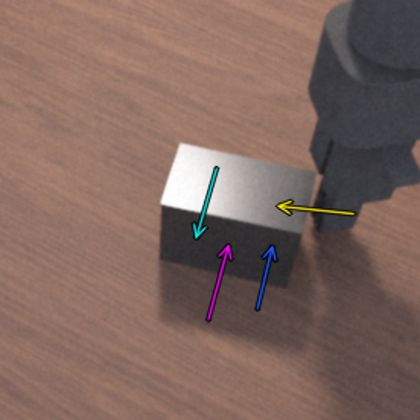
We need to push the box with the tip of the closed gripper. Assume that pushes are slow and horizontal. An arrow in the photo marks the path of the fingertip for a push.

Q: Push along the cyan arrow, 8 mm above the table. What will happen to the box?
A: It slides, and turns counterclockwise by about 35° (seen from above).

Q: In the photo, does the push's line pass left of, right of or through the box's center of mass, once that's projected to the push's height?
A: Left of it

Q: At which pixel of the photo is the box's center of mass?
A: (234, 217)

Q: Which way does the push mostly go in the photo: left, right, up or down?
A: down

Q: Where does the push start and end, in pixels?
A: From (216, 168) to (196, 237)
